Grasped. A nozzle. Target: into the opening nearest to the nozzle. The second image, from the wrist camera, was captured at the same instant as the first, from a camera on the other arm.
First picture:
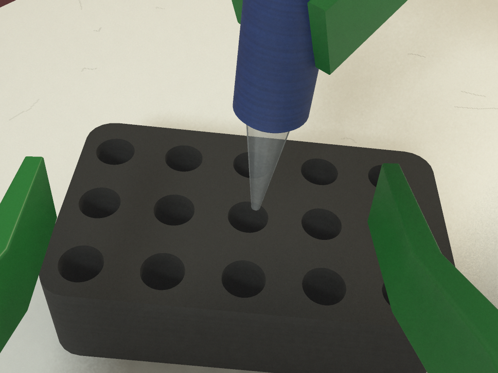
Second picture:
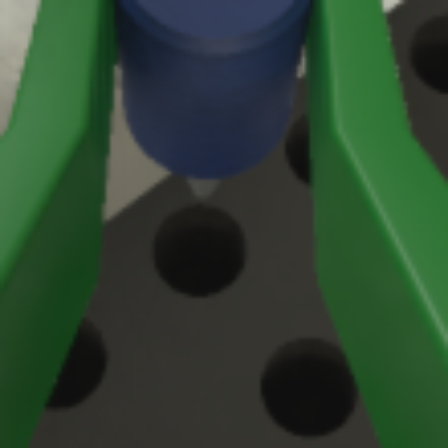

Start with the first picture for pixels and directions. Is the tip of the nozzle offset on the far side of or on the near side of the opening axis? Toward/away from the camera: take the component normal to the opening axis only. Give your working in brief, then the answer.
The first picture: bottom at (255, 207), opening at (243, 278)
The second picture: bottom at (202, 189), opening at (199, 250)
Let g be the gap along the axis, d the offset away from the first picture's camera, and s the offset to the right in the first picture
s ≈ 0.6 mm
In the first picture it looks 19.4 mm out along the axis: 0.56 g + 0.83 d = 19.4
In the second picture it looks 7.5 mm out along the axis: 0.28 g - 0.79 d - 0.54 s = 7.5
Solving: g = 32.3 mm, d = 1.6 mm
Answer: far side
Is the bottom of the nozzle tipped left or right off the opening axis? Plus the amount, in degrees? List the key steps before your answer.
Bottom at (255, 207)
50 mm back along its center line: (280, 46)
If it were straight, that would be at (277, 50)
The difference has a component of 2.2 px right
At about 4.77 px/mm, that's 2.2 / 4.77 = 0.5 mm
Its tail end leans asin(0.5 / 50) = 1° that way, so its bottom points left
Answer: left, 1 degree
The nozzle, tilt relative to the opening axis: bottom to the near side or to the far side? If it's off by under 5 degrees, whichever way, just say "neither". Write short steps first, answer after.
Bottom at (255, 207)
50 mm back along its center line: (280, 46)
If it were straight, that would be at (277, 50)
The difference has a component of 5.2 px to the far side
At about 2.68 px/mm, that's 5.2 / 2.68 = 1.9 mm
Its tail end leans asin(1.9 / 50) = 2° that way, so its bottom points to the near side
Answer: neither
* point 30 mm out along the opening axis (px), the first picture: (252, 216)
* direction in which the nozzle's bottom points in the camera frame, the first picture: [-0.10, 0.71, 0.70]
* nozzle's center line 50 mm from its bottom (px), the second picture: (210, 39)
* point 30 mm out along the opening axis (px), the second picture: (199, 183)
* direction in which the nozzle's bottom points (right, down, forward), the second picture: [-0.07, 0.42, 0.90]
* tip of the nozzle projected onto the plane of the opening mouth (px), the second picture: (202, 260)
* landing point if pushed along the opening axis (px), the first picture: (246, 274)
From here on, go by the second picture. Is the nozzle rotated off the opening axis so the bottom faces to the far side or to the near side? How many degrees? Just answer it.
far side, 2 degrees
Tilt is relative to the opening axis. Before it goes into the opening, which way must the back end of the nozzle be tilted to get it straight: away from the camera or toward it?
The back end must be tilted 2° away from the camera.
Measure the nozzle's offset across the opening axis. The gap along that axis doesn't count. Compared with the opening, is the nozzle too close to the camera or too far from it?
Too close
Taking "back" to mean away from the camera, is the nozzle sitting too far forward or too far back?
too far forward
